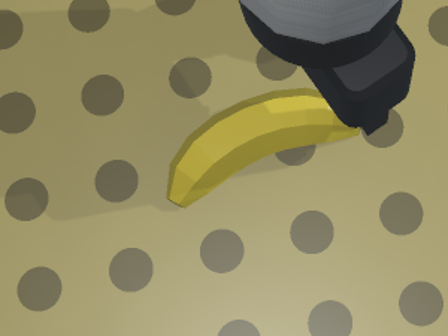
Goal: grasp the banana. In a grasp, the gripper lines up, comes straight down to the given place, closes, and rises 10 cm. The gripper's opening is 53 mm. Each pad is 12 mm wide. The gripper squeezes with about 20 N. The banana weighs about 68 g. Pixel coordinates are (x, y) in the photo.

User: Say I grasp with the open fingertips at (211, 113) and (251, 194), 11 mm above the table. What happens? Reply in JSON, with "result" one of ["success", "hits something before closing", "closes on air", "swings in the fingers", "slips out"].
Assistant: {"result": "success"}
